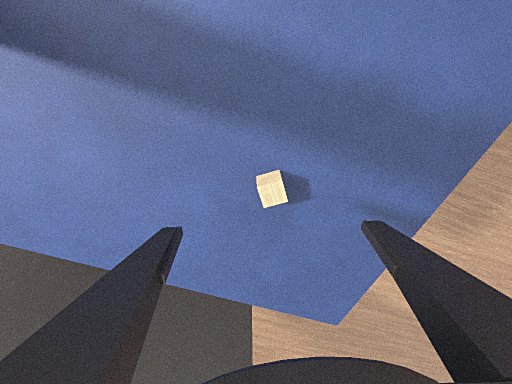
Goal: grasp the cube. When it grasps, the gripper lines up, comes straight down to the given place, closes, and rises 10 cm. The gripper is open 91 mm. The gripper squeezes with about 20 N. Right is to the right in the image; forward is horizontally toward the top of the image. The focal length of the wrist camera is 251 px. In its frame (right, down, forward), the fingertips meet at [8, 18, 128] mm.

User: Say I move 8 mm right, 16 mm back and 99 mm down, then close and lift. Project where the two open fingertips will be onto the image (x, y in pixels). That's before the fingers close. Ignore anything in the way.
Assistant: [219, 177] and [321, 174]

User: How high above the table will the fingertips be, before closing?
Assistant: 13 mm

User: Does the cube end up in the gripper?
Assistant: No

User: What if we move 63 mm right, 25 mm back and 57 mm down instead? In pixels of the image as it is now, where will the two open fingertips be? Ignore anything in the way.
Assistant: [288, 210] and [406, 207]

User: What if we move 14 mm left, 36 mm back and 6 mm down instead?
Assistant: [170, 273] and [323, 268]

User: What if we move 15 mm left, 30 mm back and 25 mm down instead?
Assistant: [175, 243] and [314, 239]

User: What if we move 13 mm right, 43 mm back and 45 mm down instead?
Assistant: [222, 240] and [343, 236]

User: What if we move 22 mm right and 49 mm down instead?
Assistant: [231, 186] and [364, 182]

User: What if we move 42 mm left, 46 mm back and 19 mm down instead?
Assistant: [135, 271] and [273, 266]

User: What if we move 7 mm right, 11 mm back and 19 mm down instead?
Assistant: [204, 225] and [355, 221]

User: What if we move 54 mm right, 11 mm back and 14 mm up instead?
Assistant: [292, 263] and [477, 257]
